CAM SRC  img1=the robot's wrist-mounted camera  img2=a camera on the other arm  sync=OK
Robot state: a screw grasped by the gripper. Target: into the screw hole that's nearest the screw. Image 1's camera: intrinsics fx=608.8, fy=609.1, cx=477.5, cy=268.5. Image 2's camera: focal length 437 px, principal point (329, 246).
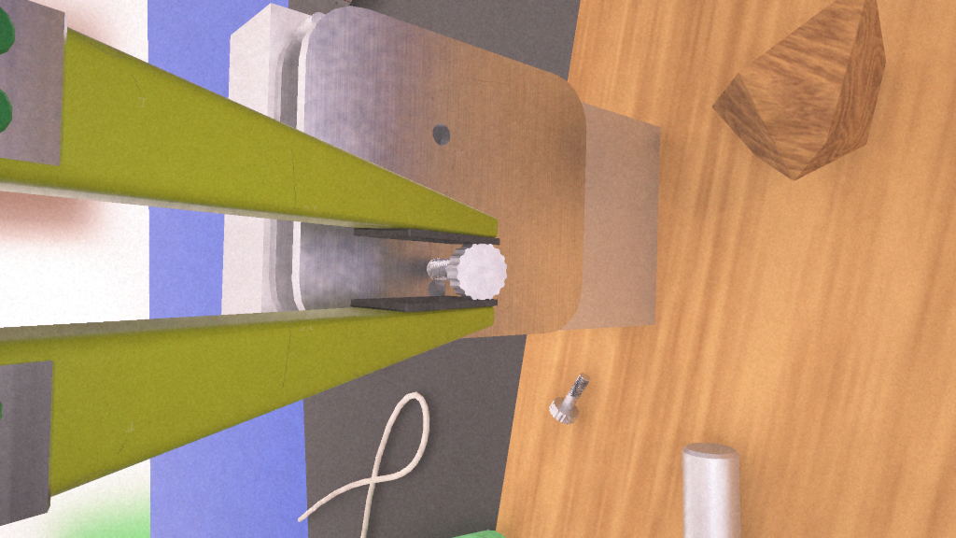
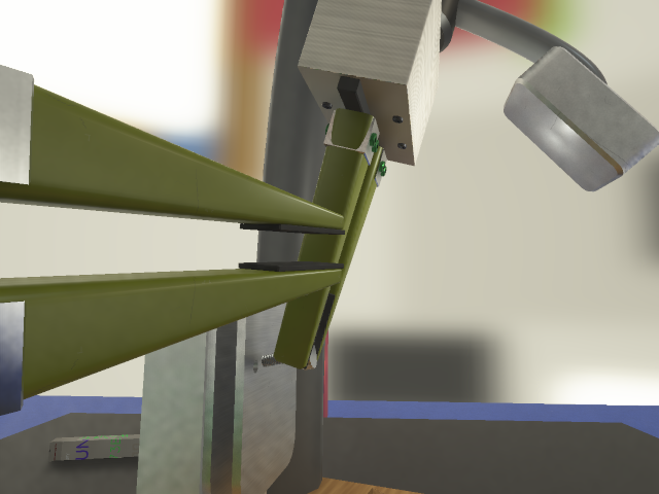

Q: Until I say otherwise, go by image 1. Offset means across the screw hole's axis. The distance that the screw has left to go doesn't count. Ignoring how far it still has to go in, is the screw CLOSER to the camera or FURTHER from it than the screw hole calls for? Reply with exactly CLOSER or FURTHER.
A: CLOSER
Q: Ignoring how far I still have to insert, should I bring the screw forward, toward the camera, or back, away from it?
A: I should bring it back.
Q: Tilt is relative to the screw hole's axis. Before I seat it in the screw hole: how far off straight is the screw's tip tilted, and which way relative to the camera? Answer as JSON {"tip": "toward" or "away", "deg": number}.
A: {"tip": "away", "deg": 10}
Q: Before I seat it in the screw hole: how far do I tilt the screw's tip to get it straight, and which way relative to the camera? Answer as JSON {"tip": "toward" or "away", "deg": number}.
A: {"tip": "toward", "deg": 10}
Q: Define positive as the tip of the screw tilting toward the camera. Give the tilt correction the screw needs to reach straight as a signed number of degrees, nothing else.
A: 10
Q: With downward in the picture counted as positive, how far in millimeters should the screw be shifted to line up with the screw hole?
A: +5.9 mm
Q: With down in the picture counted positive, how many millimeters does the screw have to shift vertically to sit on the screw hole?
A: 5.9 mm
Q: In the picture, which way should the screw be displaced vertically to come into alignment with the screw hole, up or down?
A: Down
